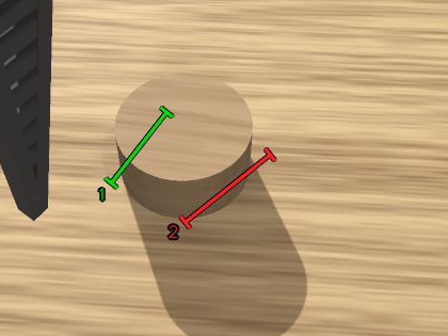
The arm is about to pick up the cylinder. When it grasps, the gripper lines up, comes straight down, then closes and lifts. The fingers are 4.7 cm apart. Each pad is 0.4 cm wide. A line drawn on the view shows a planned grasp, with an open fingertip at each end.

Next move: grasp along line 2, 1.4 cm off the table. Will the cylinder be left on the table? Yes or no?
Yes
